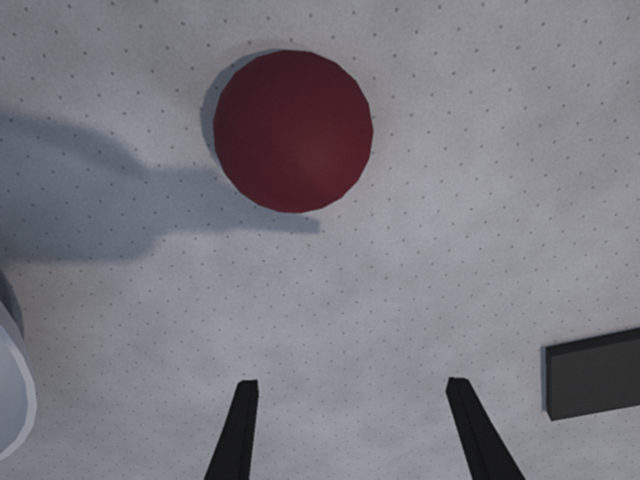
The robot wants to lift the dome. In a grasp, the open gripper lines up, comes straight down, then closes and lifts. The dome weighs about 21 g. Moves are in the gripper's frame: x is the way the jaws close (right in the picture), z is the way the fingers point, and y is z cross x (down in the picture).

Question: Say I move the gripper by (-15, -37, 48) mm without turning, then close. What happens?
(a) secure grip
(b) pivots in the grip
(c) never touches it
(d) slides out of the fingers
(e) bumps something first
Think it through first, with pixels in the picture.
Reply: Open fingertips: (213, 170) and (374, 170)
Their height above the table: 16 mm
Way in: clear.
The fingers overlap it by 9 mm from their tips.
They meet a corner or a slope.
That's too steep for friction to hold.
Answer: d
